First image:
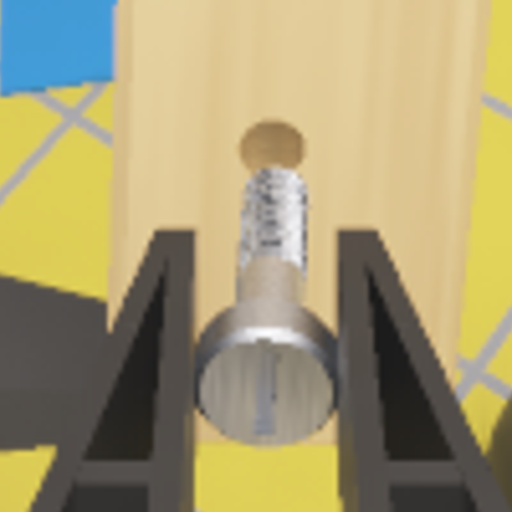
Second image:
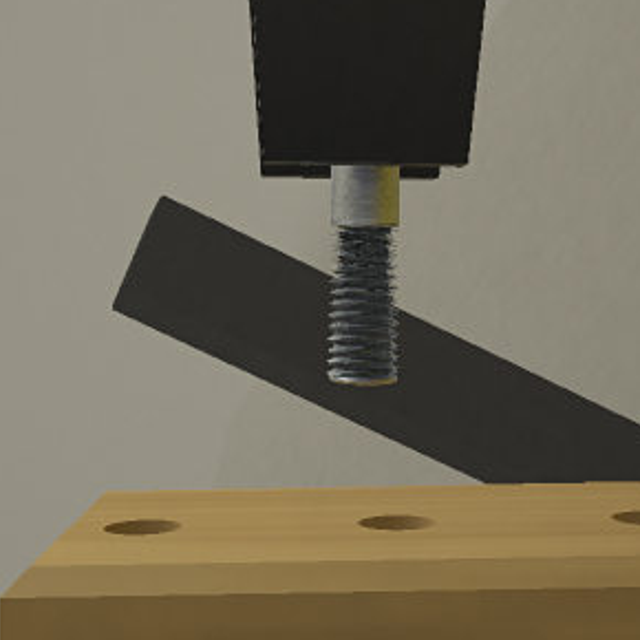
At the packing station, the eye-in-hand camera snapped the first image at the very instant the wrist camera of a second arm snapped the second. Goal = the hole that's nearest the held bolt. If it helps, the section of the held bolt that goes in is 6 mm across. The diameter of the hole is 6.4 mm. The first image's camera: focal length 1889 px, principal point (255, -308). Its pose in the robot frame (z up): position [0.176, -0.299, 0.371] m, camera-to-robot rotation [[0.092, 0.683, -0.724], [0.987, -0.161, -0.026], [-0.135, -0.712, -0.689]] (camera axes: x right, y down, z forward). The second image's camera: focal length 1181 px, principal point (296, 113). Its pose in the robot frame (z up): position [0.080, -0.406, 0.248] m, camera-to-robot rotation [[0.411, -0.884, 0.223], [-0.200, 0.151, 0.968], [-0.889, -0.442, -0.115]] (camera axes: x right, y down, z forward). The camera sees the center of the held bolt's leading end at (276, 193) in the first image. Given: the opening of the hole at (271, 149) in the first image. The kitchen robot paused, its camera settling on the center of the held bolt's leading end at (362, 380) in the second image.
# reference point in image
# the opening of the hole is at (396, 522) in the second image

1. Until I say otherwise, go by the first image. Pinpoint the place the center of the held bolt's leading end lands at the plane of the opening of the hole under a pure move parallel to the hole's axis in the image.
(271, 126)
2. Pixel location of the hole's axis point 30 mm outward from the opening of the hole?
(284, 347)
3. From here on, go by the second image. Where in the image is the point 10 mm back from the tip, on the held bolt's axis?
(364, 260)
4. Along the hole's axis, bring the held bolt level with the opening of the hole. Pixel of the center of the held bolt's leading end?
(366, 523)
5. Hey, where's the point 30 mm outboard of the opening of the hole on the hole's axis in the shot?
(385, 160)
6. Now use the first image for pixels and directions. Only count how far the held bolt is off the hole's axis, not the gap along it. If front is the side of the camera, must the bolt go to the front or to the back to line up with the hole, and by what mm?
To the back, 2.5 mm.
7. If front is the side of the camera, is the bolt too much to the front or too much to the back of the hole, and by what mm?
Too much to the front, 2.5 mm.
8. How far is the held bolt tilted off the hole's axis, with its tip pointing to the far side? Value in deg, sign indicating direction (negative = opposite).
-2
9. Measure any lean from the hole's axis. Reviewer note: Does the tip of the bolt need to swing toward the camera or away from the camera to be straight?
The tip needs to swing 2° away from the camera.
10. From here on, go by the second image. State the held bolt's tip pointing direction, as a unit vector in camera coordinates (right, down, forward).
[-0.02, 1.00, -0.09]
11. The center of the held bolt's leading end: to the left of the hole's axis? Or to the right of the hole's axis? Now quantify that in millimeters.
left, 2.5 mm
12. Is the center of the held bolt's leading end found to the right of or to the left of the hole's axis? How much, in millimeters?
left, 2.5 mm
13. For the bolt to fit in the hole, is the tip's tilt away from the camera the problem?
Yes
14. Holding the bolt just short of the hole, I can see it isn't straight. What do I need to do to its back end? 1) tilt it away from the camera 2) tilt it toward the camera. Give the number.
1
